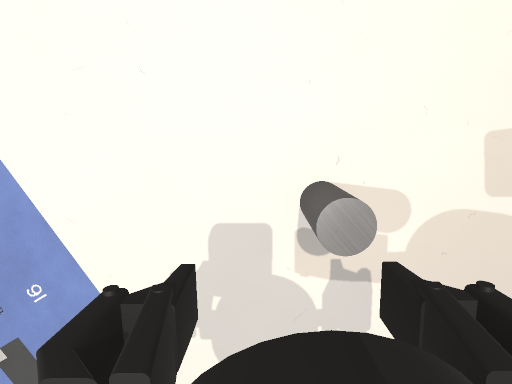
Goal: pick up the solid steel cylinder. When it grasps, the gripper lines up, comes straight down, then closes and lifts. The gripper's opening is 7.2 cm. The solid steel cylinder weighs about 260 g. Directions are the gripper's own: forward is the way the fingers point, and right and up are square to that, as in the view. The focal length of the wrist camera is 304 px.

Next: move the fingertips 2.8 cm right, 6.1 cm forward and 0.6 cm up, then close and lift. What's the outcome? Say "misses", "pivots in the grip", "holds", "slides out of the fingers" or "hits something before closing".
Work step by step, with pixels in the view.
Open fingertips: (264, 232) and (388, 230)
Their height above the table: 1.9 cm
Way in: clear.
The fingers overlap it by 3.9 cm from their tips.
Width at the pads: 2.8 cm
Once gripped, the pads press on it about 10° from head-on.
Weight: about 260 g
Center of mass: (331, 212), 0.9 cm horizontally from the middle of where it's gripped
The pads can hold that.
Answer: holds

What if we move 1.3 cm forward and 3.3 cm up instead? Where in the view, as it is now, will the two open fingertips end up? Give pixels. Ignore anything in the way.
(199, 202) and (372, 199)

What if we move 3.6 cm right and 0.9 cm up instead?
(287, 268) and (475, 266)

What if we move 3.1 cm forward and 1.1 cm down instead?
(210, 283) and (355, 281)
